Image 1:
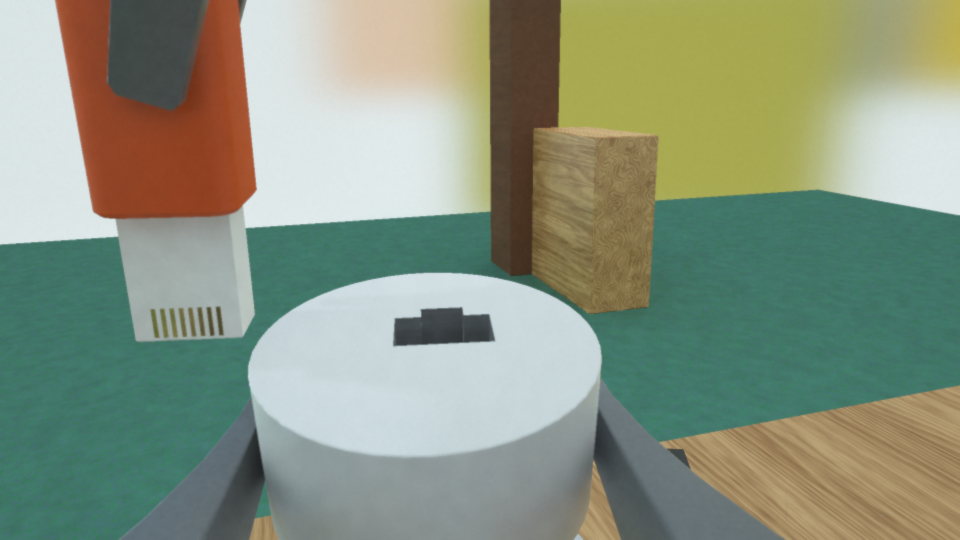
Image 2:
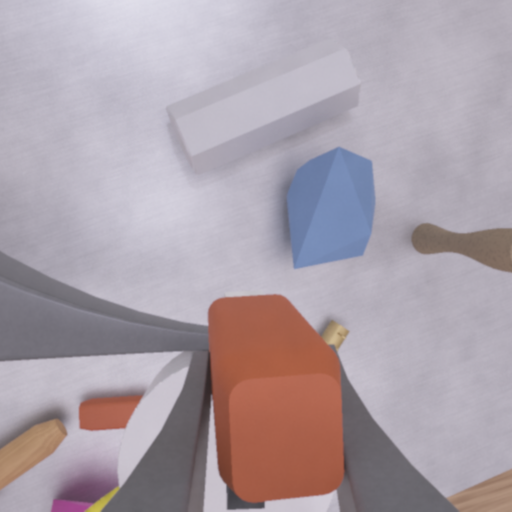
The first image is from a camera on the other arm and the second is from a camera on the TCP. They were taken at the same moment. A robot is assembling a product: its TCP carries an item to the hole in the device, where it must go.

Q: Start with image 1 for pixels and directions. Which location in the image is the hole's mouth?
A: [443, 329]

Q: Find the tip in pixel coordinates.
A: [198, 328]

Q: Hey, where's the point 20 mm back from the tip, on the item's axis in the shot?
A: [175, 159]

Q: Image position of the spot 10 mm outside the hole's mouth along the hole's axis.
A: [441, 253]

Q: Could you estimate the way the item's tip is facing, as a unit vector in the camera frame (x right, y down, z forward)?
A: [-0.01, 0.95, 0.31]

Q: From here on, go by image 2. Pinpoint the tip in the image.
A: [244, 322]

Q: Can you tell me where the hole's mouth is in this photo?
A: [245, 477]

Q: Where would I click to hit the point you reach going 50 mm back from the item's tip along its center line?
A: [278, 415]

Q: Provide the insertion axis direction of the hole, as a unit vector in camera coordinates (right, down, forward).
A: [-0.05, -0.05, 1.00]

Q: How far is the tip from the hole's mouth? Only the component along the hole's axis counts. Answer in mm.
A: 1.3 mm

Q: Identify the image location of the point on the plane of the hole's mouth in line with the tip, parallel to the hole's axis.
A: [244, 321]

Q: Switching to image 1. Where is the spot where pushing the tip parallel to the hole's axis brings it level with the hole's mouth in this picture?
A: [200, 338]

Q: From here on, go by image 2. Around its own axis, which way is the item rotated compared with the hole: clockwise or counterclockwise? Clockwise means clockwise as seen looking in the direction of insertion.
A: Counterclockwise

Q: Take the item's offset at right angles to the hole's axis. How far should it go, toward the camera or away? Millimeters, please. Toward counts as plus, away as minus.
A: -28.7 mm

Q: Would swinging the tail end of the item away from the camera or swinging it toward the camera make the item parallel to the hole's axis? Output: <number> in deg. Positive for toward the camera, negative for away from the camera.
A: 0

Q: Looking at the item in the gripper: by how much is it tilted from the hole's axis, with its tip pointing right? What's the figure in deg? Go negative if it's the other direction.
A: -5

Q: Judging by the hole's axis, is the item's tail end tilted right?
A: Yes
